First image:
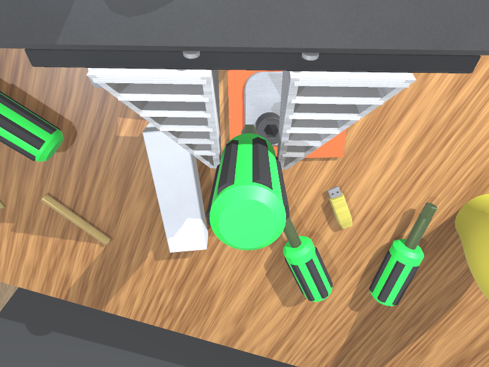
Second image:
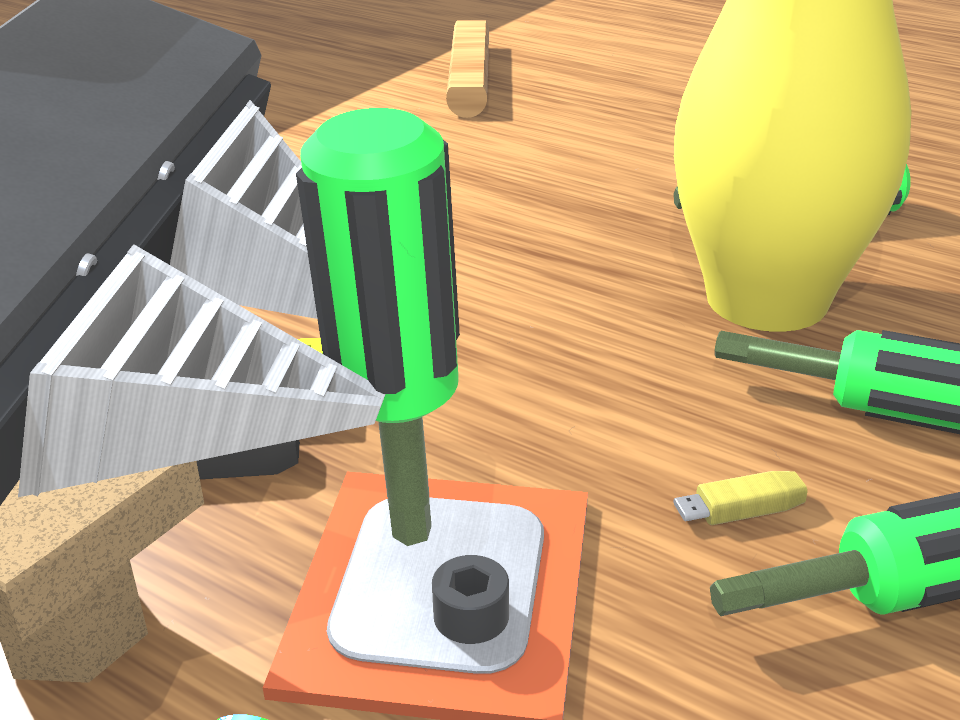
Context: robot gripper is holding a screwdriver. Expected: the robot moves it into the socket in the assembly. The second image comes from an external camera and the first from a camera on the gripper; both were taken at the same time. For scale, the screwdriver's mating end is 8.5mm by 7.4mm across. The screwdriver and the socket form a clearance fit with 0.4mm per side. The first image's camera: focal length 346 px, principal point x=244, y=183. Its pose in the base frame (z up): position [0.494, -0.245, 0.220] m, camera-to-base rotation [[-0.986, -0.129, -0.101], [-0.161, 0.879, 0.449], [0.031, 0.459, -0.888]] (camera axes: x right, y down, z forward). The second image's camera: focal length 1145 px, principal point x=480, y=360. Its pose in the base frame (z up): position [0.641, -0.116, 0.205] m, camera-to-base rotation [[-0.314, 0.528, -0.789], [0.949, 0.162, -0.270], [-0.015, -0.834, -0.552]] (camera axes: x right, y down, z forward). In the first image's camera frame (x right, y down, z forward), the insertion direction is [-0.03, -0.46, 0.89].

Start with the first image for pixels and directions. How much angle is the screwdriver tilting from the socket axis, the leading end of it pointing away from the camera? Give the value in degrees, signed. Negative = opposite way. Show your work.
If it were straight, the screwdriver would be seen about 19° from end-on
It's seen about 18° from end-on
Its back end leans 19 - 18 = 1° nearer to the camera, so its leading end points further from the camera
Final answer: 1

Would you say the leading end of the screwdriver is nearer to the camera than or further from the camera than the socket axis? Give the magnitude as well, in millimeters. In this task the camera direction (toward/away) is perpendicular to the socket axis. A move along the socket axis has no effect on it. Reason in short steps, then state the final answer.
The first image: leading end at x=249, y=131, socket at x=270, y=131
The second image: leading end at x=412, y=533, socket at x=470, y=580
Let g be the gap along the axis, d the offset away from the first image's camera, and s the offset to the right in the first image
s ≈ -11.9 mm
In the first image it looks -3.7 mm out along the axis: 0.34 g + 0.94 d + 0.08 s = -3.7
In the second image it looks 9.9 mm out along the axis: 0.71 g + 0.03 d + 0.7 s = 9.9
Solving: g = 26.2 mm, d = -12.4 mm
Final answer: 12.4 mm nearer

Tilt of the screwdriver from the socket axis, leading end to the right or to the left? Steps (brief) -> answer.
Leading end at x=249, y=131
50 mm back along its center line: x=248, y=169
If it were straight, that would be at x=254, y=171
The difference has a component of 5.4 px to the left
At about 2.48 px/mm, that's 5.4 / 2.48 = 2.2 mm
Its back end leans asin(2.2 / 50) = 3° that way, so its leading end points to the right
Final answer: right

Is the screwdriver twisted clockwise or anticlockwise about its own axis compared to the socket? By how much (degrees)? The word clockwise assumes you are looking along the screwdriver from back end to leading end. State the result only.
1 degree clockwise

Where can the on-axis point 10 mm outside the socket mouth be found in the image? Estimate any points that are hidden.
x=272, y=137

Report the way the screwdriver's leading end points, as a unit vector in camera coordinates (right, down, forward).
[0.02, -0.44, 0.90]

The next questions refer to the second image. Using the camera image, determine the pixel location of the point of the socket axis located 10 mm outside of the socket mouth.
x=469, y=548

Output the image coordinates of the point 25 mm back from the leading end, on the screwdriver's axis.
x=402, y=441

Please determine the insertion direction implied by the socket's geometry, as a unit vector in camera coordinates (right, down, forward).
[0.01, 0.83, 0.55]

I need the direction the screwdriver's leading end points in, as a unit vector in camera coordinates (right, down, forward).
[0.04, 0.81, 0.59]

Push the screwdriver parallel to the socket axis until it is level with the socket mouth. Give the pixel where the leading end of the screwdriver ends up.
x=417, y=622

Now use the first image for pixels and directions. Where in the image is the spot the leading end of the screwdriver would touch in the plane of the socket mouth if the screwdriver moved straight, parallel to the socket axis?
x=247, y=116

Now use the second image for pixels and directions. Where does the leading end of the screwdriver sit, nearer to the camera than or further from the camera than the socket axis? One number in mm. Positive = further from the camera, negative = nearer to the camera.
-12.1

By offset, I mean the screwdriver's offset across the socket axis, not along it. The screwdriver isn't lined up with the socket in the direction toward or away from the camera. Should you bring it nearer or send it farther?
Farther
